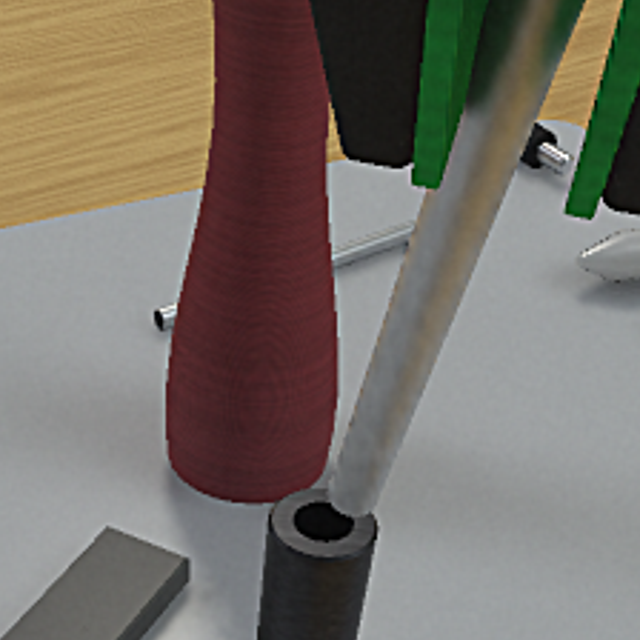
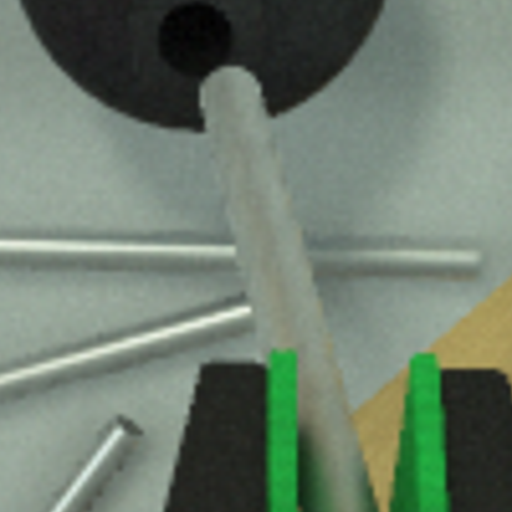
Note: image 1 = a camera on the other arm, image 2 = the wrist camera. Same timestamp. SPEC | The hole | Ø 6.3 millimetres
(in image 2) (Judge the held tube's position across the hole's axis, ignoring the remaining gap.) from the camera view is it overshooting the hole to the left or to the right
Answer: to the right

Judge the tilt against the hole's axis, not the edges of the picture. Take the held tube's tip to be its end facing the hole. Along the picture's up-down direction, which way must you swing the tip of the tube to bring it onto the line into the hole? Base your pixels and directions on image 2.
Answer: Downward

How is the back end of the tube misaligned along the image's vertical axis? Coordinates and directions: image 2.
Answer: Tilted down

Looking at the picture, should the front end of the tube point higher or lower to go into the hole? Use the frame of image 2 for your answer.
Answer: lower

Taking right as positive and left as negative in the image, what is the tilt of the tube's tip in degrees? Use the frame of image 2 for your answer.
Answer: -8°

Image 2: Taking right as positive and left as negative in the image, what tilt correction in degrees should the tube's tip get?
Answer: 8°

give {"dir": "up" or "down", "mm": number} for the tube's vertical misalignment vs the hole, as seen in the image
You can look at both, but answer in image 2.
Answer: {"dir": "down", "mm": 2.9}
